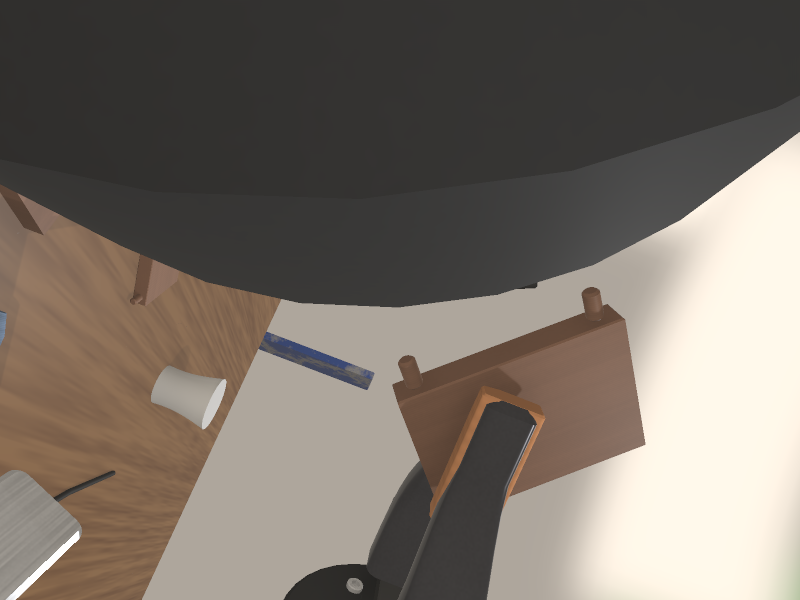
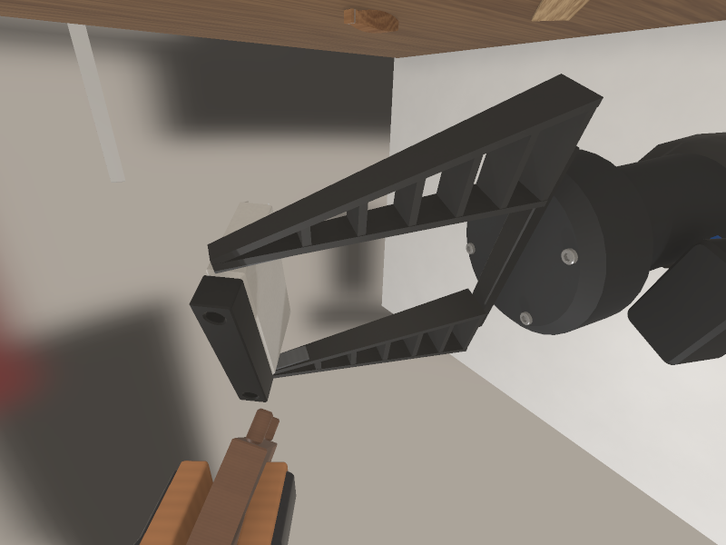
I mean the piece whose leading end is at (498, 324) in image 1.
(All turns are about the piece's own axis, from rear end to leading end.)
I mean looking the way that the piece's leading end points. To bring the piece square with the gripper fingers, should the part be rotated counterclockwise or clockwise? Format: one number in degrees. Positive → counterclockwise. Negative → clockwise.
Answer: 10

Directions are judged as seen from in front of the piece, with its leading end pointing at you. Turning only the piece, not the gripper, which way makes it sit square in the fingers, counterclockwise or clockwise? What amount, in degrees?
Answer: 10 deg clockwise

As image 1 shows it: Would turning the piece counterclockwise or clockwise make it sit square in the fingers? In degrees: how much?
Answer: 10 deg clockwise
